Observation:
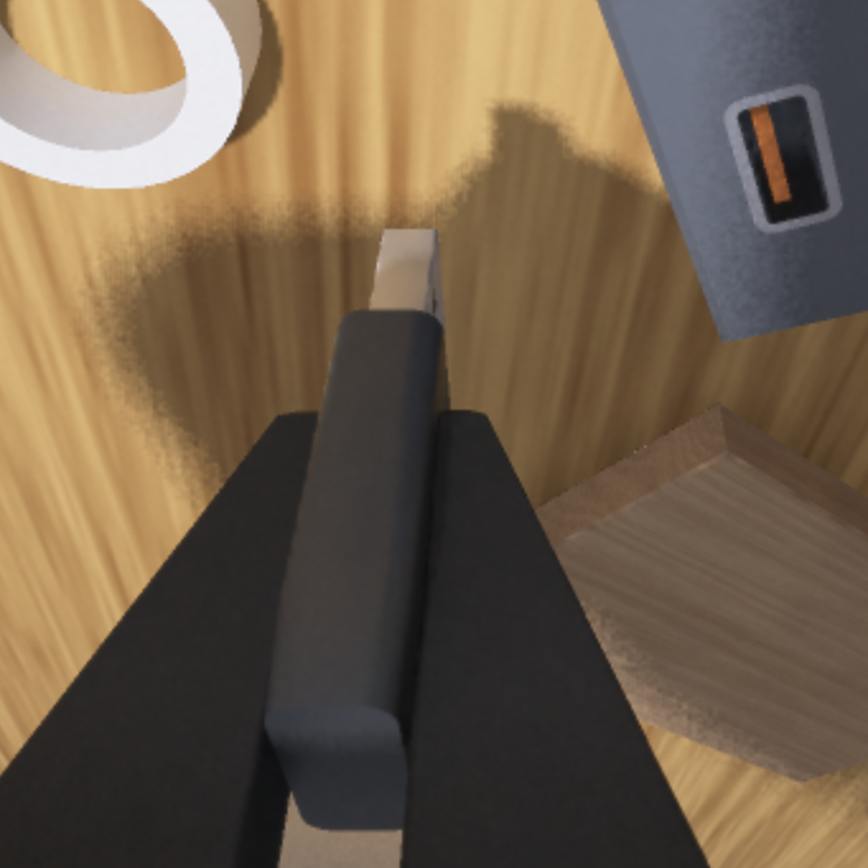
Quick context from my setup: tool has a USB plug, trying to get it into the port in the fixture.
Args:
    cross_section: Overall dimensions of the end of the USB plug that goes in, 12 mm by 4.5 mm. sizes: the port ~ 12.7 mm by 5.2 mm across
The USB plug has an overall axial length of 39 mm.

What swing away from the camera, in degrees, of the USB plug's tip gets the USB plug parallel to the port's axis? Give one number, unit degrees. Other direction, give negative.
-2

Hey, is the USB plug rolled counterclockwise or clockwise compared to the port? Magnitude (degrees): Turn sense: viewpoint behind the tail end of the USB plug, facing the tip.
19° clockwise

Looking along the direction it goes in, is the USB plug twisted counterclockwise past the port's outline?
No.

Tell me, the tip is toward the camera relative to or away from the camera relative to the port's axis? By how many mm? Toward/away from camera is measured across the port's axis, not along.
10.3 mm away

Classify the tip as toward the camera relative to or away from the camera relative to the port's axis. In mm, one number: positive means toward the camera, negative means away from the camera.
-10.3

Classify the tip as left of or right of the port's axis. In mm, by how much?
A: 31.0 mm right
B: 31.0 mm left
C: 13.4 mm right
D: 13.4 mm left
B

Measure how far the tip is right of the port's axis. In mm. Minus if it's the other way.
-31.0

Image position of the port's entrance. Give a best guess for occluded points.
[785, 163]

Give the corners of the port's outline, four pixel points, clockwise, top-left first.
[735, 111], [804, 92], [830, 210], [767, 225]

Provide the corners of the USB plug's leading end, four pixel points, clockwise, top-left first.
[383, 226], [437, 226], [446, 326], [396, 326]

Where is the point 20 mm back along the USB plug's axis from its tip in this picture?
[388, 477]

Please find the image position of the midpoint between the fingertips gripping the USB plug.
[389, 438]

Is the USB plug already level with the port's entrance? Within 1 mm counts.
yes

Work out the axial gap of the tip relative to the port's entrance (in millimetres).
0.4

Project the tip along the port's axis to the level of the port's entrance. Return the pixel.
[416, 275]
